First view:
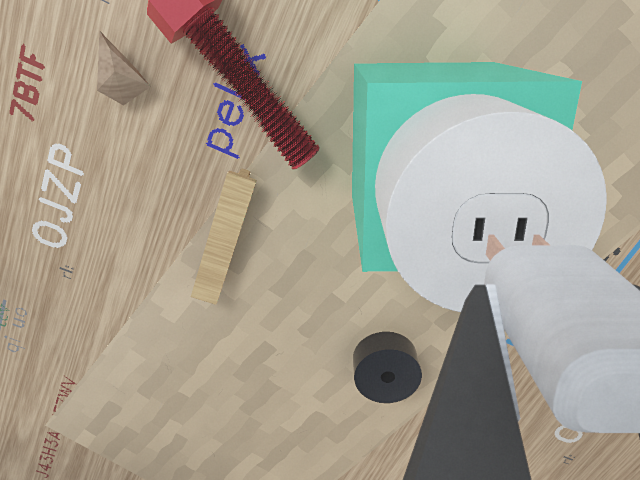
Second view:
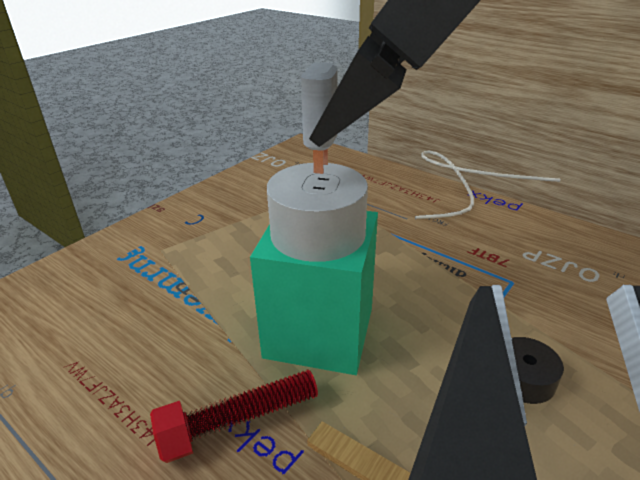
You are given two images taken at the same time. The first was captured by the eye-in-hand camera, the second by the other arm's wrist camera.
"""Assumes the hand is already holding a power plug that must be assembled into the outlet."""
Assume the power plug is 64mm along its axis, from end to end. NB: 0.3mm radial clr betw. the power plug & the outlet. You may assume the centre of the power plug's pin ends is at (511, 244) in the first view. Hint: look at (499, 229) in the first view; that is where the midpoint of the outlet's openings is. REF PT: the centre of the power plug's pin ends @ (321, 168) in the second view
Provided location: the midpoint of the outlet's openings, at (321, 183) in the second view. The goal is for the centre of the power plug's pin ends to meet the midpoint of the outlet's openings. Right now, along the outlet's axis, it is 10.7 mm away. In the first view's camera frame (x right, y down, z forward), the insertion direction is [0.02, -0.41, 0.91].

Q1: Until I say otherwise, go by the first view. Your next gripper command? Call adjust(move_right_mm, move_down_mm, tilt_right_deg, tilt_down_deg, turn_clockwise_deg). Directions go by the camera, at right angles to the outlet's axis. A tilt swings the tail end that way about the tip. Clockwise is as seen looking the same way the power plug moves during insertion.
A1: adjust(0.1, 0.0, 0, 0, 0)
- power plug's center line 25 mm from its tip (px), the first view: (548, 287)
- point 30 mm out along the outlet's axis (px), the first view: (539, 276)
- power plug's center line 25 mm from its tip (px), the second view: (320, 132)
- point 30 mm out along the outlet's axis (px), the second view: (320, 140)
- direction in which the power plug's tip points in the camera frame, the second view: [0.01, 0.82, 0.57]
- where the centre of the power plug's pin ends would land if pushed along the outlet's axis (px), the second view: (321, 183)
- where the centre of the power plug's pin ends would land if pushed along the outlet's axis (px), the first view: (499, 229)
